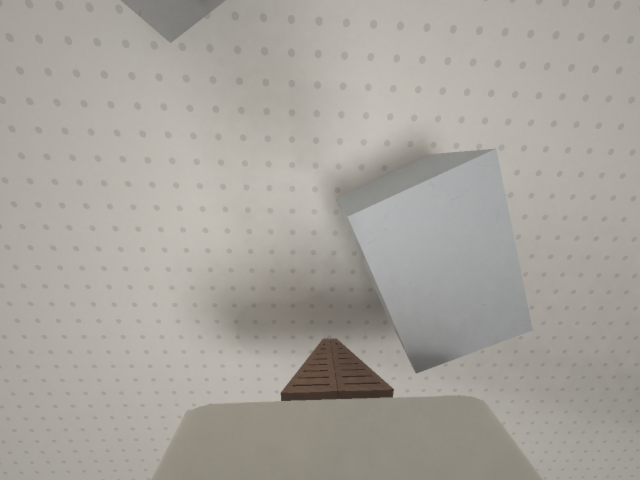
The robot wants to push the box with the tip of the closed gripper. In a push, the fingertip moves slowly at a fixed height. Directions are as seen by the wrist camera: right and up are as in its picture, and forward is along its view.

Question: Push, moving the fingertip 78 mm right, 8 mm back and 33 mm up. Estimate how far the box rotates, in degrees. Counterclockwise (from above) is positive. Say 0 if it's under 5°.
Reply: 53

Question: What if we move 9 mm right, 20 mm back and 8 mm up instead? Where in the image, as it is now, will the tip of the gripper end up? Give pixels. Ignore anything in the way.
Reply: (347, 347)

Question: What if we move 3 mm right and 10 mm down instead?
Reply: (334, 360)

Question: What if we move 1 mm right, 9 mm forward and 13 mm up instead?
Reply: (331, 319)
